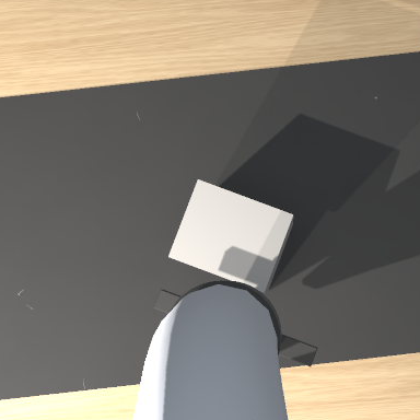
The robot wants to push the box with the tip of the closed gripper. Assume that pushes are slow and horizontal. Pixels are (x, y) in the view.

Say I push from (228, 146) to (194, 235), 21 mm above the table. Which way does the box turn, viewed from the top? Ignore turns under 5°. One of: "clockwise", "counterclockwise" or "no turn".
counterclockwise
